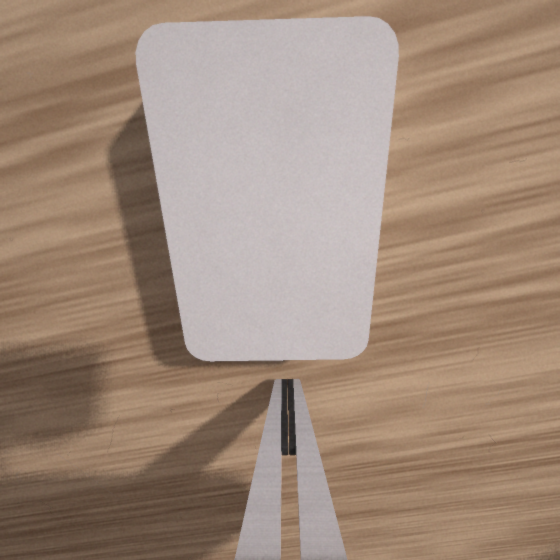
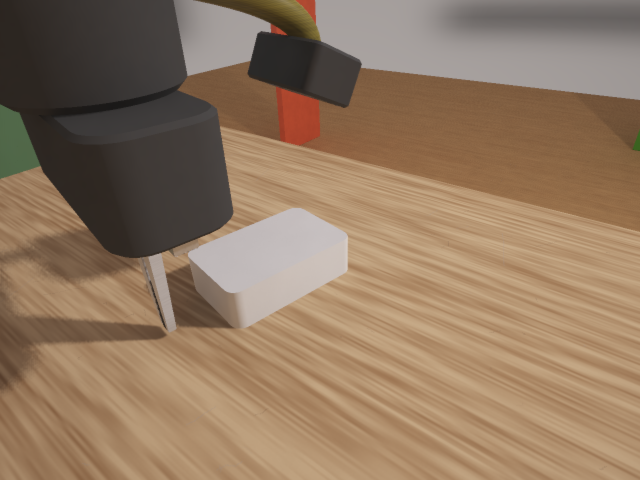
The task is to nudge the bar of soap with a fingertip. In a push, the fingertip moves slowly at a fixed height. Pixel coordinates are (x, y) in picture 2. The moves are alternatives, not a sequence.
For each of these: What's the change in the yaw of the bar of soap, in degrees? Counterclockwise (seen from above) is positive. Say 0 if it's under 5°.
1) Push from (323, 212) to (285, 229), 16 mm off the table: 7
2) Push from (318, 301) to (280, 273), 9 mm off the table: 0
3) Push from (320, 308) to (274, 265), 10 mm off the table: 0
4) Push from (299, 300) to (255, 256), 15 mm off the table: -20
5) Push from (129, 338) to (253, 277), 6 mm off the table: 0
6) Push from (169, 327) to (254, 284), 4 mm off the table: 0
